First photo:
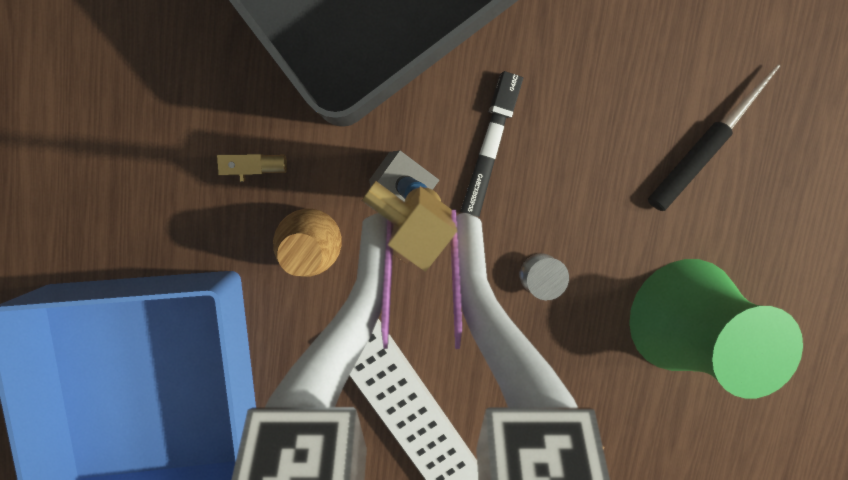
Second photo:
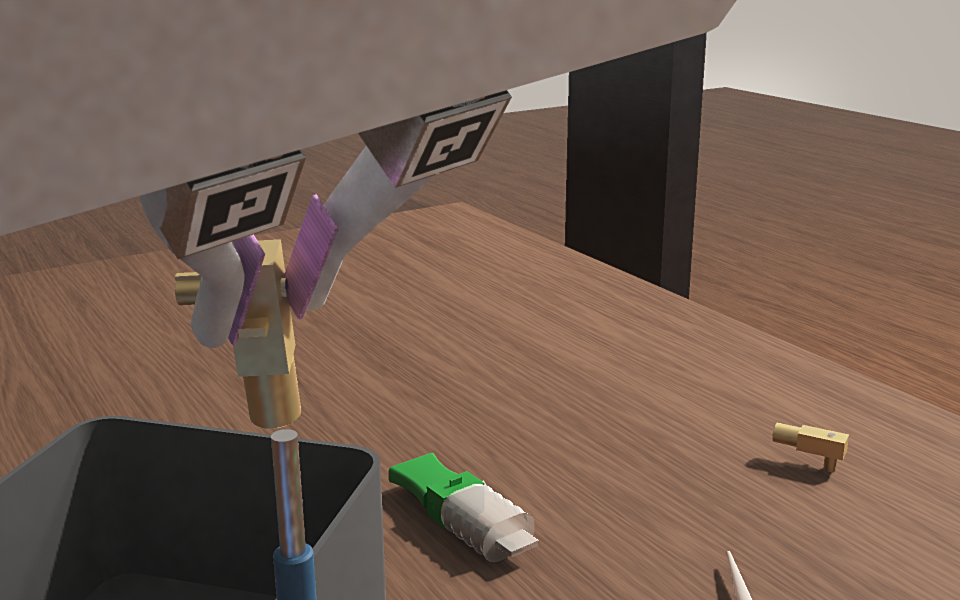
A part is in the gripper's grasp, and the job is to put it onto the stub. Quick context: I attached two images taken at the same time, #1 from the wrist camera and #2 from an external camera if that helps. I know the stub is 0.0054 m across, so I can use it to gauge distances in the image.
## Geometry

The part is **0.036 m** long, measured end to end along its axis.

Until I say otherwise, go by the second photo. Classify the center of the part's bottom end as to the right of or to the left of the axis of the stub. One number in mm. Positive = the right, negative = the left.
-1.4
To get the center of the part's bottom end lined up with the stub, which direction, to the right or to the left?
Right
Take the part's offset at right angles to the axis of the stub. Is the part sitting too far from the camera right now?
No
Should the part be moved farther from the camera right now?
Yes
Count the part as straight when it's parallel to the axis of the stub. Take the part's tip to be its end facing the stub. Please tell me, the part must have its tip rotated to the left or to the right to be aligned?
To the left.
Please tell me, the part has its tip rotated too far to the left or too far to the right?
Too far to the right.
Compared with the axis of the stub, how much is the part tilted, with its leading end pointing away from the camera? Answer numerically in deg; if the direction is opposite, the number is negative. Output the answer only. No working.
7
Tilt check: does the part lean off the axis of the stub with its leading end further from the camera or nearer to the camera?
Further
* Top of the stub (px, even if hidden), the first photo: (426, 202)
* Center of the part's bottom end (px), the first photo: (422, 205)
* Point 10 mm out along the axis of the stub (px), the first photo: (431, 205)
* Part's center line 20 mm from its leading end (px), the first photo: (422, 221)
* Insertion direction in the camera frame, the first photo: [-0.11, -0.17, 0.98]
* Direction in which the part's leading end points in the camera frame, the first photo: [0.00, -0.25, 0.97]
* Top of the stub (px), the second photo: (284, 435)
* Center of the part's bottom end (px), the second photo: (275, 414)
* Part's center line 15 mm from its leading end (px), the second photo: (265, 350)
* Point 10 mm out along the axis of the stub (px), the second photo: (280, 390)
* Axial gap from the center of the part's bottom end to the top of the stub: 5.4 mm
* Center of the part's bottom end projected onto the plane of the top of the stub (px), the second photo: (277, 438)
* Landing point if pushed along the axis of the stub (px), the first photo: (420, 203)
